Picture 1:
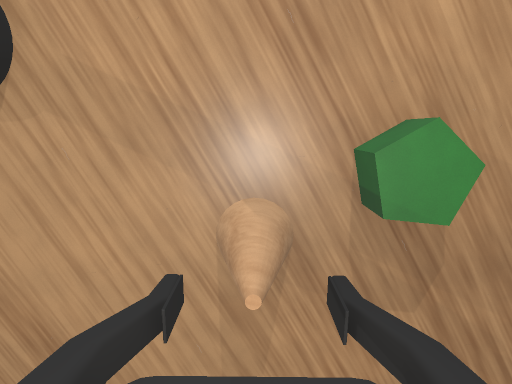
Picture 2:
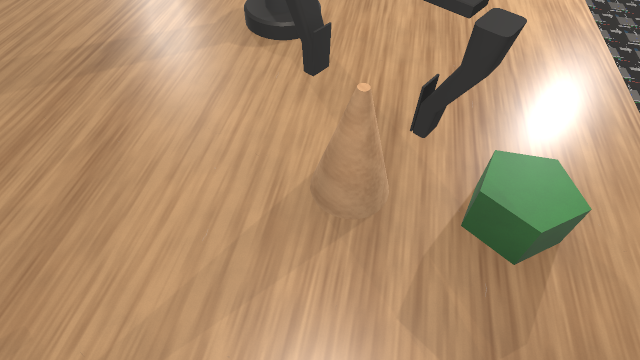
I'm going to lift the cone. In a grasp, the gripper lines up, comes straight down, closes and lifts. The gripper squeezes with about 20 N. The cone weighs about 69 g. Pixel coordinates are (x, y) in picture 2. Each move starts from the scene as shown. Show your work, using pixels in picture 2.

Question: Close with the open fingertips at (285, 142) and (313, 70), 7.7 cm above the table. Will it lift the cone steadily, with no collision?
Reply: Way in: clear.
Between the pads: nothing. They close 2.2 cm to the side of it.
Answer: No

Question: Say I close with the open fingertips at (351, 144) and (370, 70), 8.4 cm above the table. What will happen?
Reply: Way in: clear.
The fingers overlap it by 1.3 cm from their tips.
Width at the pads: 1.5 cm
Once gripped, the pads press on it about 15° from head-on.
Weight: about 69 g
Center of mass: (352, 163), 0.0 cm horizontally from the middle of where it's gripped
The pads can hold that.
Answer: It's held firmly, and lifts cleanly.

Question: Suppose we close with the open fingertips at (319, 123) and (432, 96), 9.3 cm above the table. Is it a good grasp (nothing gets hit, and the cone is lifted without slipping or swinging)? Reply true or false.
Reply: Way in: clear.
Between the pads: nothing. They close 0.4 cm to the side of it.
Answer: false
